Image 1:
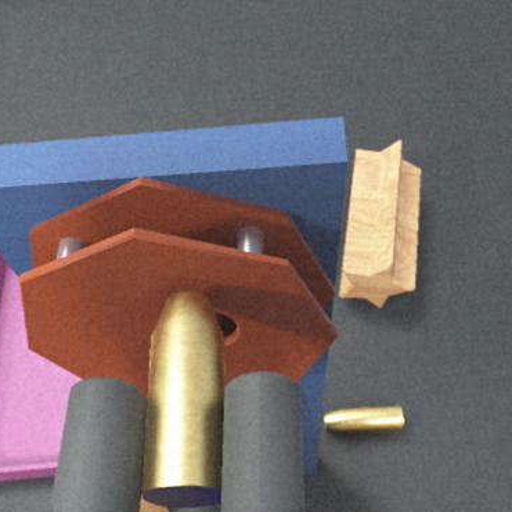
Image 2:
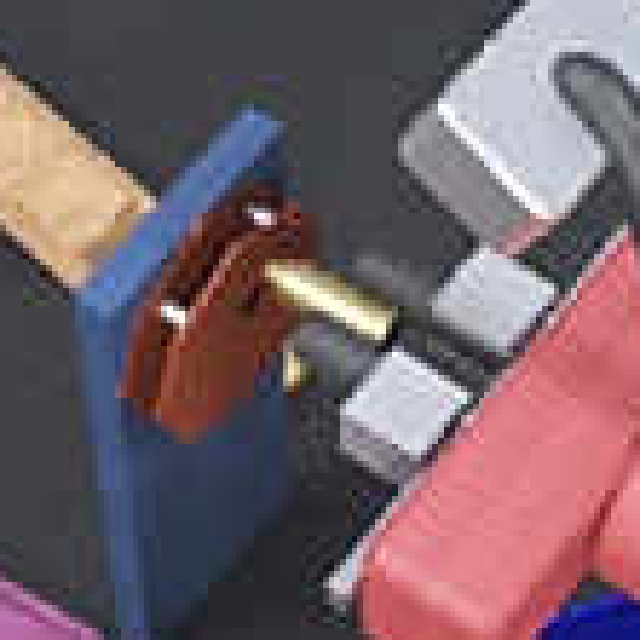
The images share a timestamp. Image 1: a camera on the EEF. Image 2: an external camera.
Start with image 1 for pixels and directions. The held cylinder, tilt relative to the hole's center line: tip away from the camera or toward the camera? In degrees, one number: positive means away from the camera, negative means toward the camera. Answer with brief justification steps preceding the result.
Tip at [188, 304]
30 mm back along its center line: [185, 459]
If it were straight, that would be at [178, 461]
The difference has a component of 2.0 px toward the camera
At about 1.87 px/mm, that's 2.0 / 1.87 = 1.1 mm
Its rear end leans asin(1.1 / 30) = 2° that way, so its tip points away from the camera
Final answer: +2
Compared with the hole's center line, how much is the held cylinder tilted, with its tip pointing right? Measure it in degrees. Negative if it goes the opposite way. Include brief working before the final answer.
Tip at [188, 304]
30 mm back along its center line: [185, 459]
If it were straight, that would be at [178, 461]
The difference has a component of 7.3 px right
At about 6.28 px/mm, that's 7.3 / 6.28 = 1.2 mm
Its rear end leans asin(1.2 / 30) = 2° that way, so its tip points left
Final answer: -2
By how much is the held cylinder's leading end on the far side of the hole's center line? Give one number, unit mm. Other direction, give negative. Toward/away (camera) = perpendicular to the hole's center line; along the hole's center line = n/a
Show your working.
Image 1: tip at [188, 304], hole at [204, 330]
Image 2: tip at [269, 271], hole at [259, 297]
Let g be the gap along the axis, d the offset away from image 1's camera, and s the offset to the right in image 1
s ≈ -3.4 mm
In image 1 it looks -4.6 mm out along the axis: 0.85 g + 0.52 d + 0.01 s = -4.6
In image 2 it looks -6.8 mm across the axis (down is positive): 0.64 d - 0.77 s = -6.8
Solving: g = 3.6 mm, d = -14.7 mm
Final answer: -14.7
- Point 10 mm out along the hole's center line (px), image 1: [202, 372]
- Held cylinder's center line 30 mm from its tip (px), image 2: [369, 325]
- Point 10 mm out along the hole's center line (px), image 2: [290, 317]
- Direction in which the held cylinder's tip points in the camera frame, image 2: [-0.83, -0.49, 0.27]
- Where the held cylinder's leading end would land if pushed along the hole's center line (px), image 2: [257, 264]
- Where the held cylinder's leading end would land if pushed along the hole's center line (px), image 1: [190, 288]
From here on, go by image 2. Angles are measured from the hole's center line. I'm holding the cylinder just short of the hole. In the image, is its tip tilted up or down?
Down
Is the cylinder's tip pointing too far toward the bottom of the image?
Yes
